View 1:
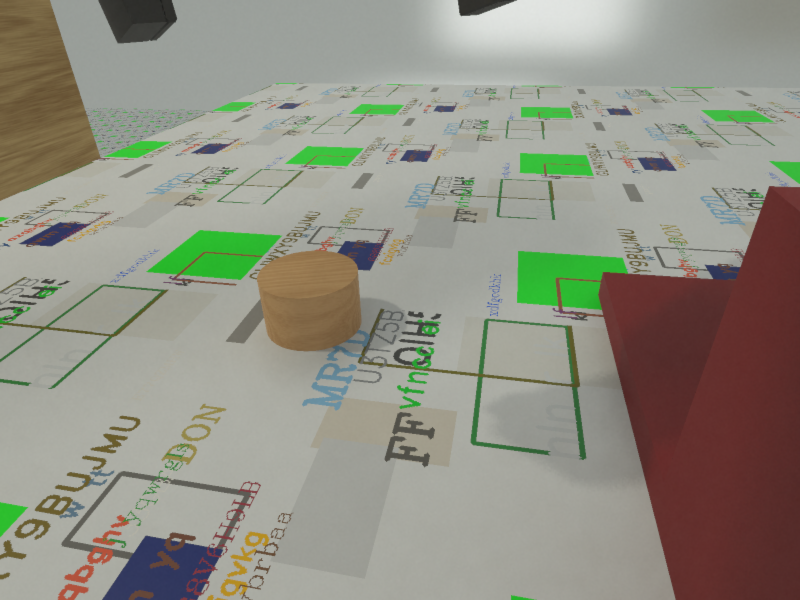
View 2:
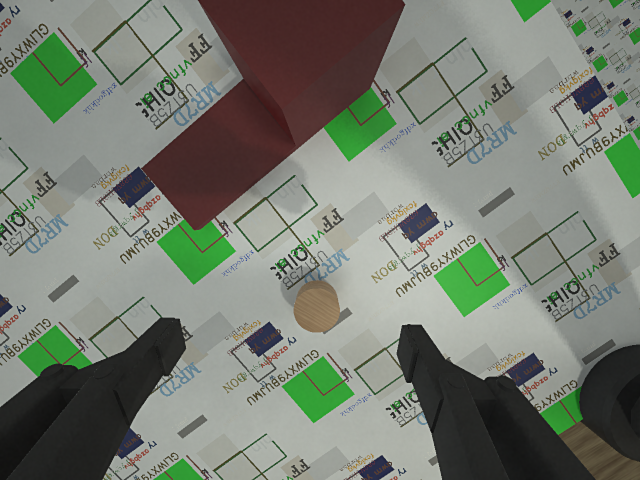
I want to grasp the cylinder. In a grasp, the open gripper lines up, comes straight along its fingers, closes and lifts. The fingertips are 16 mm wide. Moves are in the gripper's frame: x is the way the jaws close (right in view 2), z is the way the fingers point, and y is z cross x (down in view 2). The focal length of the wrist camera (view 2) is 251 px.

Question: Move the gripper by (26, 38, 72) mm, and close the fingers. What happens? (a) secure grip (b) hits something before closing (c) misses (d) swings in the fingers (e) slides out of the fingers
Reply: a

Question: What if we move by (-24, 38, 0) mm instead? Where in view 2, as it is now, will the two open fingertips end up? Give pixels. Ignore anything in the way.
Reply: (145, 396) and (334, 401)

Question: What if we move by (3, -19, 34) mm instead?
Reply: (217, 255) and (391, 260)

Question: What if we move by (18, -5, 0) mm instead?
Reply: (226, 324) and (445, 330)
